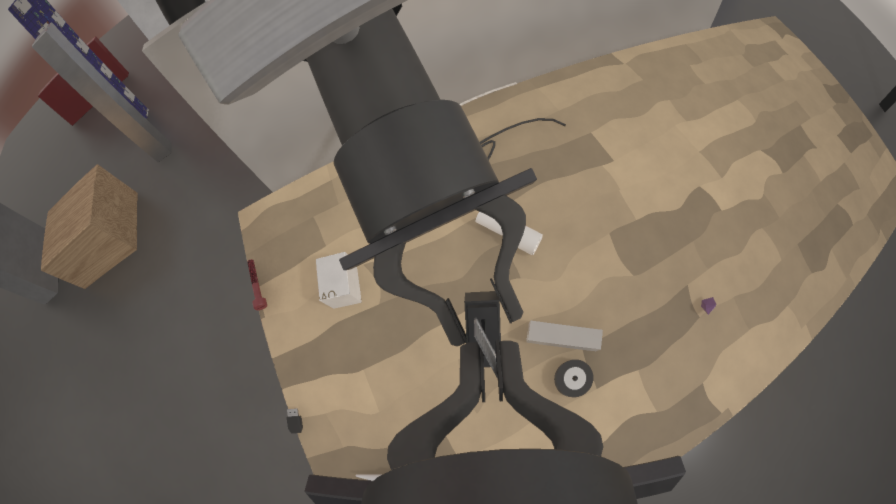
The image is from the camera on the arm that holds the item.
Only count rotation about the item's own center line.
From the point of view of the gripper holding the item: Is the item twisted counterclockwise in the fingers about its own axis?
yes
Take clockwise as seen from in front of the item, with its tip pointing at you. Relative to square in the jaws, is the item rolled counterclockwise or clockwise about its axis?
clockwise
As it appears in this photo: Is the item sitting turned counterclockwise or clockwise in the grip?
counterclockwise
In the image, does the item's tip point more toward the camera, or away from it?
away
